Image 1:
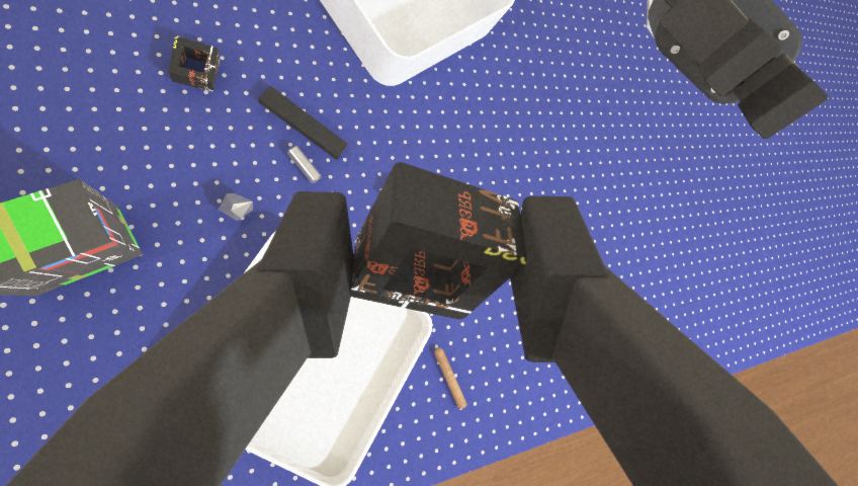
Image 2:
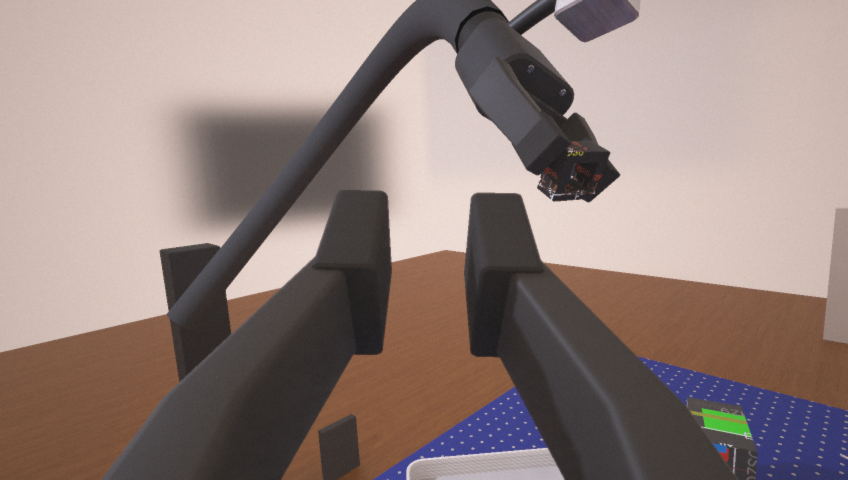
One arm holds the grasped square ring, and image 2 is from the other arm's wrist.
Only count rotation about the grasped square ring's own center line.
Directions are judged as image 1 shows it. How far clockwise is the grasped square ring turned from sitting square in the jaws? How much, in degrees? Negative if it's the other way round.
24.1

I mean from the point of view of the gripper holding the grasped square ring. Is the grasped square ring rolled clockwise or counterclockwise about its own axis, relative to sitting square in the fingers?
Clockwise

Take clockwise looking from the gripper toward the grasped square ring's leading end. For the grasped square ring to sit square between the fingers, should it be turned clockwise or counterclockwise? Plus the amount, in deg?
24.1 degrees counterclockwise
